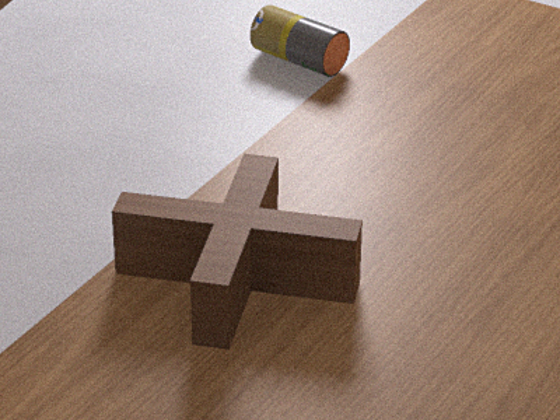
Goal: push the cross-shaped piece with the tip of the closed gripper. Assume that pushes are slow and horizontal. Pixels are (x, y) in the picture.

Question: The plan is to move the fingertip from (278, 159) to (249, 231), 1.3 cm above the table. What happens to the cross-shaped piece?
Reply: It slides along with almost no turn.
